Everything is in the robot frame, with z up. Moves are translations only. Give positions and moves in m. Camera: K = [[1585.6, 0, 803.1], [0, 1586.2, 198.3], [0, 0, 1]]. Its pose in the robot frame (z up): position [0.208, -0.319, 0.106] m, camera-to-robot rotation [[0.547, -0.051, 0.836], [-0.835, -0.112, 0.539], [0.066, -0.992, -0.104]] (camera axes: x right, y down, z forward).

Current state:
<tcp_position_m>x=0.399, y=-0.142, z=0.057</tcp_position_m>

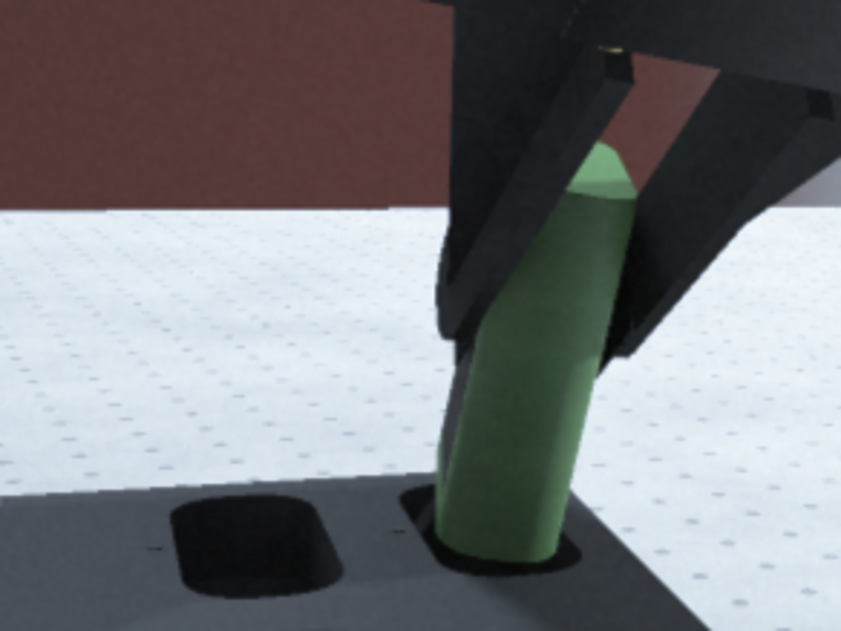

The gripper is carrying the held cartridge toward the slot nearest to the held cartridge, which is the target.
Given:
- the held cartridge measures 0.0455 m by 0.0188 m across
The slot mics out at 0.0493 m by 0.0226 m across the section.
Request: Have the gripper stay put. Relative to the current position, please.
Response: x=0.000, y=0.000, z=0.000
